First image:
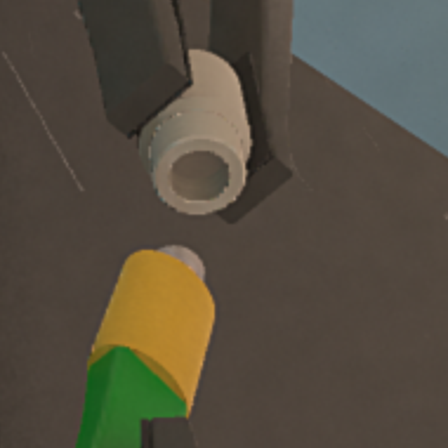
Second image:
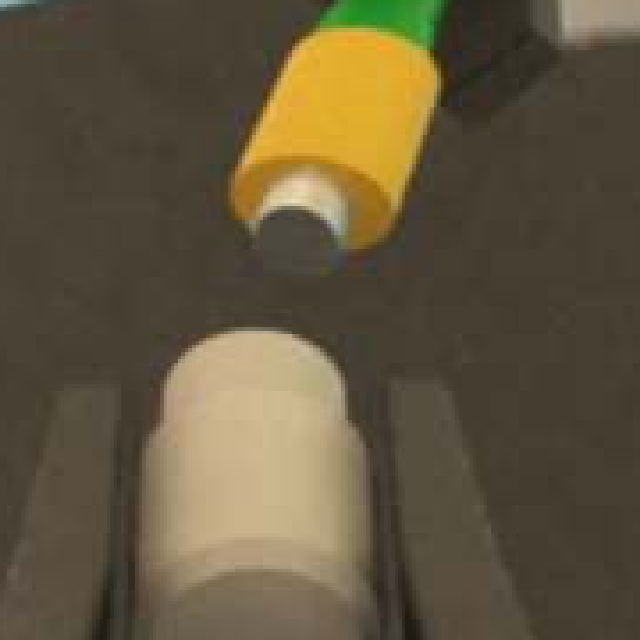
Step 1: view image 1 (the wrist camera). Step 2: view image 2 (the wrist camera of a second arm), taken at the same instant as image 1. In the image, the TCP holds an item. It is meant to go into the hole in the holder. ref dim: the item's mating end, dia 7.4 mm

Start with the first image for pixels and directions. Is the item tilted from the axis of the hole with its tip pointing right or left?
Right
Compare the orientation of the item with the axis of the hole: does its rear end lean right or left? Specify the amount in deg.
Left, 12 degrees
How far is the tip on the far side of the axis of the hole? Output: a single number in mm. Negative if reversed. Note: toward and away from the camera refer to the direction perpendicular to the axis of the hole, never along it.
-0.8
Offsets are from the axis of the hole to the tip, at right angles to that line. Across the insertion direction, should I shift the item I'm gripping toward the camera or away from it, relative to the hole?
I should shift it away from the camera.
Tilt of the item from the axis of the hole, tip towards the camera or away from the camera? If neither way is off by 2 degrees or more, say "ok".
Away
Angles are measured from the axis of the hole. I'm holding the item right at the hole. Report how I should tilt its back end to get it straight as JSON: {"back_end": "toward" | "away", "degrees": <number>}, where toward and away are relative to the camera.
{"back_end": "away", "degrees": 8}
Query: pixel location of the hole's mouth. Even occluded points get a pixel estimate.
(199, 176)
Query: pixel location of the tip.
(176, 270)
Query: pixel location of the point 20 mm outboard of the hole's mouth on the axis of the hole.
(211, 259)
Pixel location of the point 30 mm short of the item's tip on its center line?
(135, 397)
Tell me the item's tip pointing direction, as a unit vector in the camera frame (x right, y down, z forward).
[0.19, -0.38, 0.90]
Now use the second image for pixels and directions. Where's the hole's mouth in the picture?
(254, 397)
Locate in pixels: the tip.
(295, 243)
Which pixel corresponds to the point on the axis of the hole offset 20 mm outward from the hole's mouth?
(252, 229)
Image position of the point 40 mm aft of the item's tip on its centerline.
(387, 16)
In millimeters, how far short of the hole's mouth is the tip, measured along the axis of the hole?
22.4 mm
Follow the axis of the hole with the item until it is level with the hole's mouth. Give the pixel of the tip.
(302, 431)
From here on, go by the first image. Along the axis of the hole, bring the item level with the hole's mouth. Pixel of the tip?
(165, 176)
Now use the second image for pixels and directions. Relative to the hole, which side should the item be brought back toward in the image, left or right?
Left
